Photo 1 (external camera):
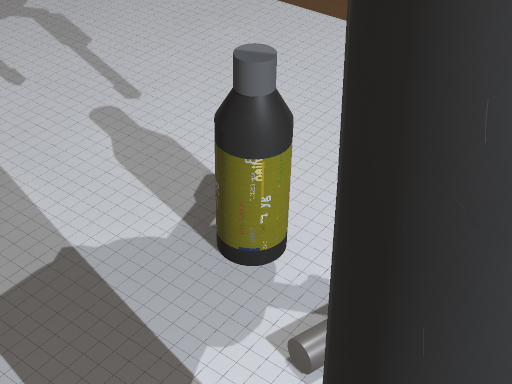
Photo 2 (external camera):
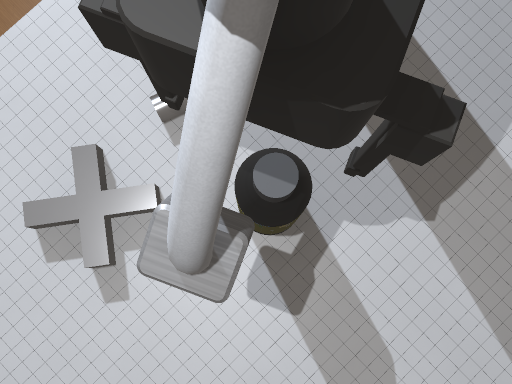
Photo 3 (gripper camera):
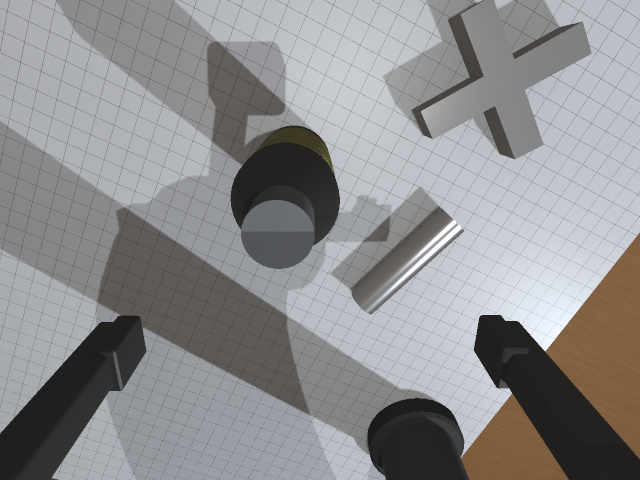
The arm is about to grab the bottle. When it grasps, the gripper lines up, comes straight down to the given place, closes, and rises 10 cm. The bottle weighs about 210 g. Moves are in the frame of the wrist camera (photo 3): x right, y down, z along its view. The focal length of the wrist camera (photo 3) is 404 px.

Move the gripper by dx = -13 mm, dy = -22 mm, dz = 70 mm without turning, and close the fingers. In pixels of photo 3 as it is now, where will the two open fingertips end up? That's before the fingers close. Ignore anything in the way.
(182, 250) and (387, 250)

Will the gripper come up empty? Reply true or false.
true

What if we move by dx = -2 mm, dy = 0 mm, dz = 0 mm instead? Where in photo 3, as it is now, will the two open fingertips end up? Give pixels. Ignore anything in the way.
(138, 334) and (470, 333)

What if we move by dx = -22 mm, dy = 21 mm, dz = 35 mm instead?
(125, 369) and (381, 367)

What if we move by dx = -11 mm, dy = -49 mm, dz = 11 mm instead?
(123, 166) and (427, 167)

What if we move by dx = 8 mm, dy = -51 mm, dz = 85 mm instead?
(235, 190) and (425, 191)

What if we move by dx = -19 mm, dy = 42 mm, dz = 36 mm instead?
(136, 424) and (389, 422)

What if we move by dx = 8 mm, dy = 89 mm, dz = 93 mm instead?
(239, 465) and (422, 463)
